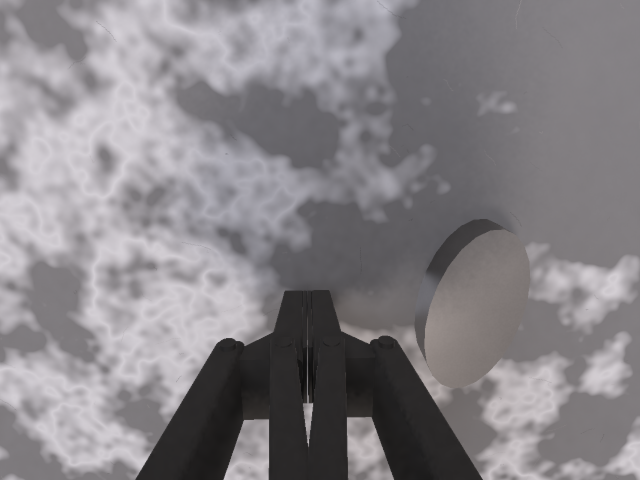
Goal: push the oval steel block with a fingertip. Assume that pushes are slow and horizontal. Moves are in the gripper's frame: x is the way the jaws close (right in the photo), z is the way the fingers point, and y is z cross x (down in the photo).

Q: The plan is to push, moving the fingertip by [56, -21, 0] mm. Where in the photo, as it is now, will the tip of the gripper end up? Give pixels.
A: [460, 260]

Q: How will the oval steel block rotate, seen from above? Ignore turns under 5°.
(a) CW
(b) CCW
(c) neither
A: a

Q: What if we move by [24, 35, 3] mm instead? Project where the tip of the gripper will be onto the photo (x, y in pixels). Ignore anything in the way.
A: [366, 386]
